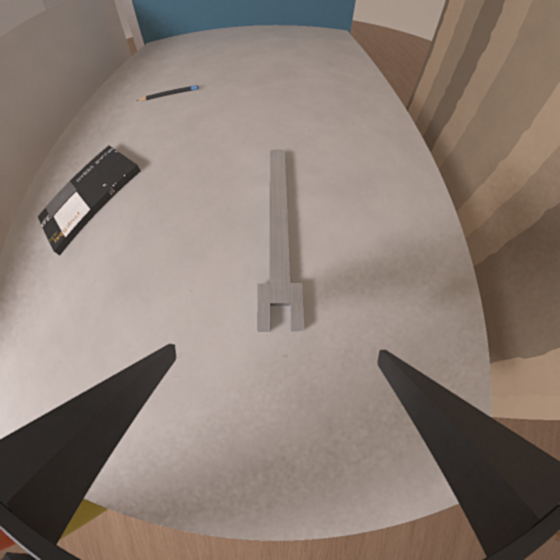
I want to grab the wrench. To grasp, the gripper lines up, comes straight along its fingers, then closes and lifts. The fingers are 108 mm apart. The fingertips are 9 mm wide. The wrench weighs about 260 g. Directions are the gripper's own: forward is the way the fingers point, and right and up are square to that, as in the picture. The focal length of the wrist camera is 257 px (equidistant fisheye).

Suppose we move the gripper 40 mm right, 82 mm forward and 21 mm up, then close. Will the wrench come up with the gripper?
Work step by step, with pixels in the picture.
Open fingertips: [261, 285] and [390, 288]
Their height above the table: 8 mm
Way in: a finger hits the wrench at [258, 290].
Answer: No
